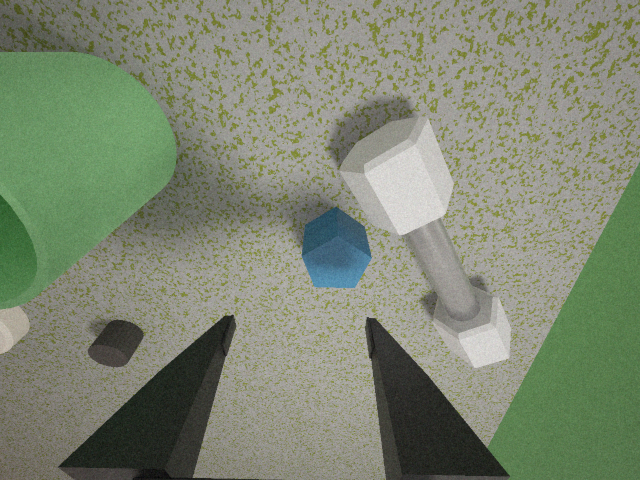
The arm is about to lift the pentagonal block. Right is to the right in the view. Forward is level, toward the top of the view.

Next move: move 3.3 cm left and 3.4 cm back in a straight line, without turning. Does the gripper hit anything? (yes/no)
no
